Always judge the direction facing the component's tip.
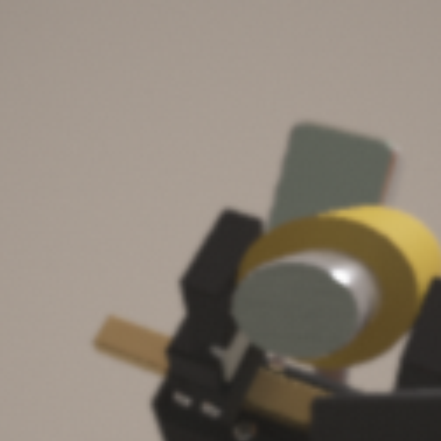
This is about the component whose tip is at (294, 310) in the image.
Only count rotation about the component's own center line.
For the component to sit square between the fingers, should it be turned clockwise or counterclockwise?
clockwise
